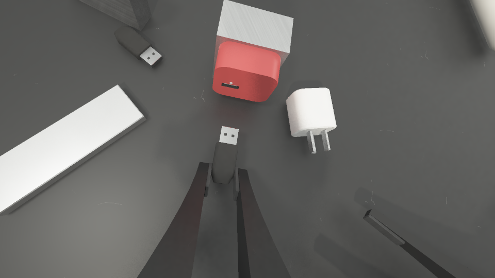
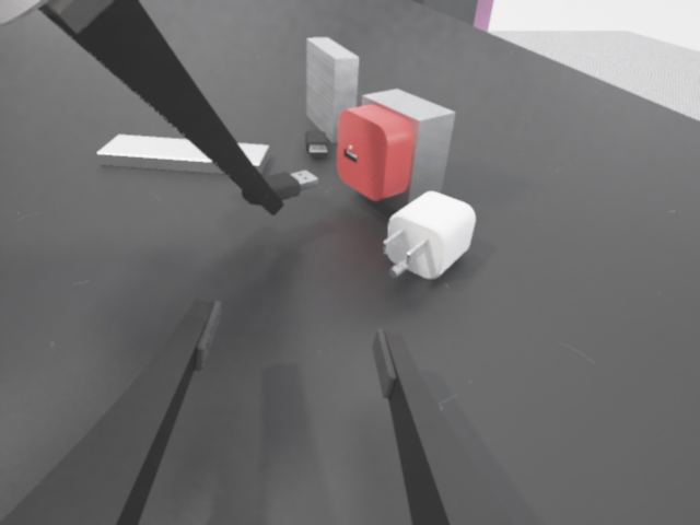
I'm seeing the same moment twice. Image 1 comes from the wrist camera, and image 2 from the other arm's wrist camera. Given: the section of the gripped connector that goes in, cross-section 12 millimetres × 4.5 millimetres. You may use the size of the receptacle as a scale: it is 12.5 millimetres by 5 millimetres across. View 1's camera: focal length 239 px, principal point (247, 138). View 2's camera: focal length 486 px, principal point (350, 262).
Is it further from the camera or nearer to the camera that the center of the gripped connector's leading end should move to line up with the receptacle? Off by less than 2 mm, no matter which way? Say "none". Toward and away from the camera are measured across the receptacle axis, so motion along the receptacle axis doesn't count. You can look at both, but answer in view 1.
nearer

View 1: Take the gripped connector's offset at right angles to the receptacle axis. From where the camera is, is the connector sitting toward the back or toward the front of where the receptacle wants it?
back

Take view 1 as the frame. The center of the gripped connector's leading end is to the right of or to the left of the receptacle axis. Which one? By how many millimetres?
5.0 mm right

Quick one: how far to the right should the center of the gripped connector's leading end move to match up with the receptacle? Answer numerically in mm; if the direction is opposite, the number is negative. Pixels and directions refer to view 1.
-5.0

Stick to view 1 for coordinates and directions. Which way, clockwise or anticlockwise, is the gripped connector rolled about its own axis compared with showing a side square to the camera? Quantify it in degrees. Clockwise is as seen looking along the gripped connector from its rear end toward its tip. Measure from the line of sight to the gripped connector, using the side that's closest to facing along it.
Can't tell exactly from this view: probably between 14° clockwise and 14° anticlockwise. I'd look again from closer, or from another side.
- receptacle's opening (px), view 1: (230, 86)
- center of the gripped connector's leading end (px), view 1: (230, 128)
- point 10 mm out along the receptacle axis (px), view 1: (227, 98)
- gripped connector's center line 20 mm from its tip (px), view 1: (225, 155)
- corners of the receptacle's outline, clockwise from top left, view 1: (221, 82), (239, 86), (238, 89), (221, 85)
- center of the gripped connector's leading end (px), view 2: (311, 177)
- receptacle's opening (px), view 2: (350, 156)
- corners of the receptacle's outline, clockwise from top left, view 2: (344, 148), (357, 155), (356, 164), (343, 156)
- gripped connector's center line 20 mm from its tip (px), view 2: (279, 186)
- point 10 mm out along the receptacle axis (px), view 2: (336, 159)
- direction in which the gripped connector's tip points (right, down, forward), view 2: [0.80, -0.32, 0.51]
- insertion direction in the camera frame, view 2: [0.80, -0.32, 0.51]
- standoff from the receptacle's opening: 29.6 mm
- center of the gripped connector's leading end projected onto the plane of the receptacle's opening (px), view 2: (355, 165)
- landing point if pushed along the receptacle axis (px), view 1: (236, 89)

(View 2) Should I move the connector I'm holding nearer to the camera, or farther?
I should move it farther.

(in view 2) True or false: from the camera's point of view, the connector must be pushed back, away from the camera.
True
